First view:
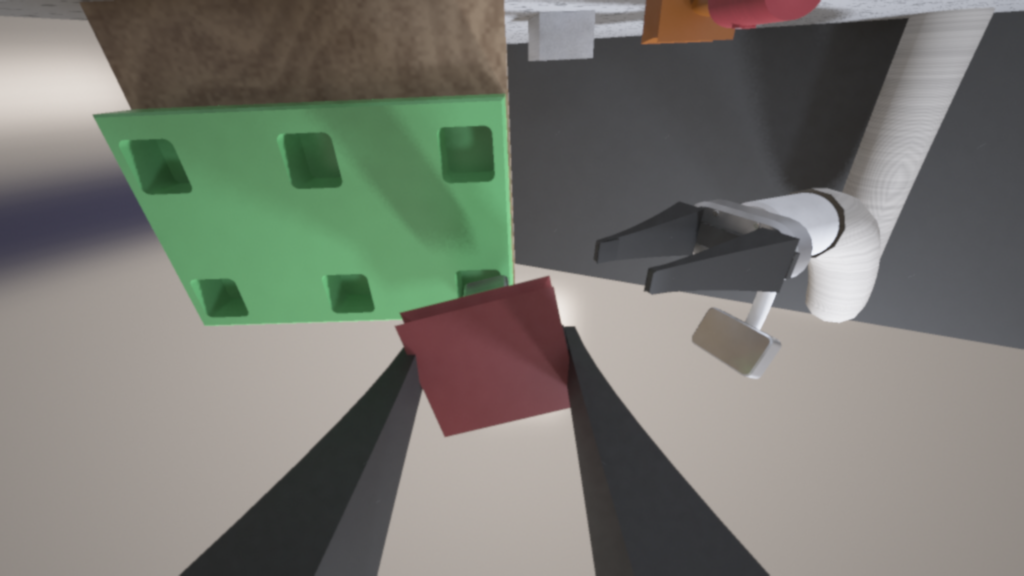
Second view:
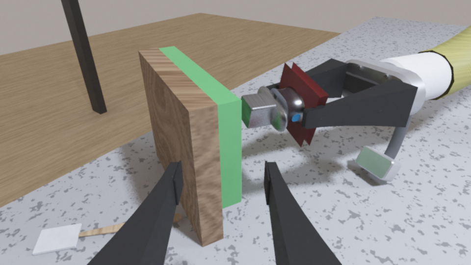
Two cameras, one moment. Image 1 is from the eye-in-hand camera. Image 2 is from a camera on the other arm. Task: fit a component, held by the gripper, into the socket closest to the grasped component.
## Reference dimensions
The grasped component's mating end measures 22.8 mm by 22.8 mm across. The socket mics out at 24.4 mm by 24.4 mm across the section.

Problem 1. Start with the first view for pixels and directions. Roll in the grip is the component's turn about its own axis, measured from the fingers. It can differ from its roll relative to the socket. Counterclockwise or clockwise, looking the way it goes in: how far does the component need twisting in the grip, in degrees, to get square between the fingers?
clockwise, 14 degrees
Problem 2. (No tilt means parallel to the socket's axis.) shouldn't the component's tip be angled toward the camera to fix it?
yes
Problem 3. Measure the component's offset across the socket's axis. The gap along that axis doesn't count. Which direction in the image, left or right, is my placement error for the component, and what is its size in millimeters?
Right, 6 mm
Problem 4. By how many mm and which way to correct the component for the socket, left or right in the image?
6 mm left
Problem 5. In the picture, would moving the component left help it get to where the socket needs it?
Yes
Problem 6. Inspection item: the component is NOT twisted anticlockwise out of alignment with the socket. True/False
False
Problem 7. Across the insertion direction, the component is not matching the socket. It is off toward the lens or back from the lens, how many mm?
Toward the lens, 1 mm.
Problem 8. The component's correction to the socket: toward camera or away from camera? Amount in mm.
Away from camera, 1 mm.
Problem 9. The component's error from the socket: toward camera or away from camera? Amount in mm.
Toward camera, 1 mm.
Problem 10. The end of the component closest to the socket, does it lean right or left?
It leans left.
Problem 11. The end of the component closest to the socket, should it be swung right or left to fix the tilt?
It should be swung right.
